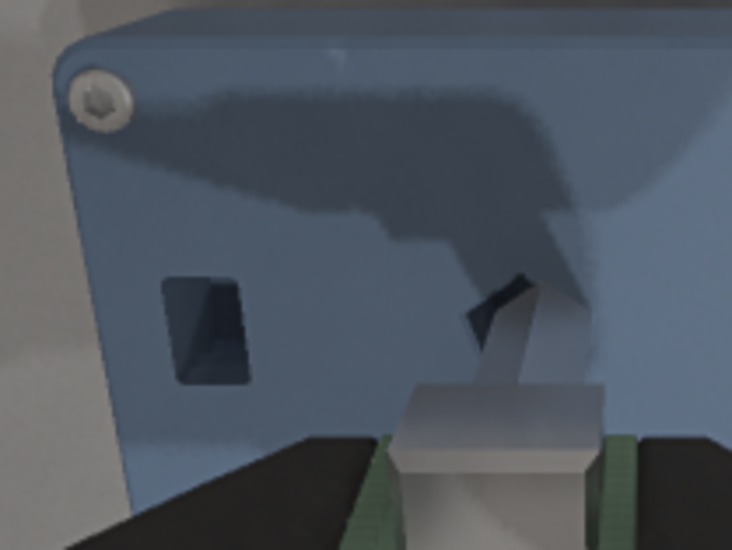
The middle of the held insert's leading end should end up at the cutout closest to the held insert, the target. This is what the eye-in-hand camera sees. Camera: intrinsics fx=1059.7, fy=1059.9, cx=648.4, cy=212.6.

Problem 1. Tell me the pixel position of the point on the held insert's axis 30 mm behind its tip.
[506, 503]

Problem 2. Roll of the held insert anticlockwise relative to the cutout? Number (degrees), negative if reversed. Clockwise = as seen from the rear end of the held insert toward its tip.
0

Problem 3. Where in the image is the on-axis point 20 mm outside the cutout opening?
[494, 439]

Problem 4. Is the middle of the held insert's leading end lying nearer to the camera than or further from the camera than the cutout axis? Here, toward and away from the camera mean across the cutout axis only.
nearer

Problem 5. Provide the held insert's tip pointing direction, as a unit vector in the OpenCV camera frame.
[0.00, -0.32, 0.95]

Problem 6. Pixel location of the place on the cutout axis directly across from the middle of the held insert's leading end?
[521, 333]

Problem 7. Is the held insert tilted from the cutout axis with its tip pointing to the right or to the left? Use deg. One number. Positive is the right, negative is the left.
0

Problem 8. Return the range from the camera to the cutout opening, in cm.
10.6 cm

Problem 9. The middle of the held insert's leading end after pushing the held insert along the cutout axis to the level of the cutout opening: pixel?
[544, 325]

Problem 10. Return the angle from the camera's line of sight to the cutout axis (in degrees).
26 degrees

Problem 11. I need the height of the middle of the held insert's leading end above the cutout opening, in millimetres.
0 mm

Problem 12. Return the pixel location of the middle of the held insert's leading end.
[544, 326]

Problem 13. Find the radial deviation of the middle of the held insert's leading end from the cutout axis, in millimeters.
2 mm
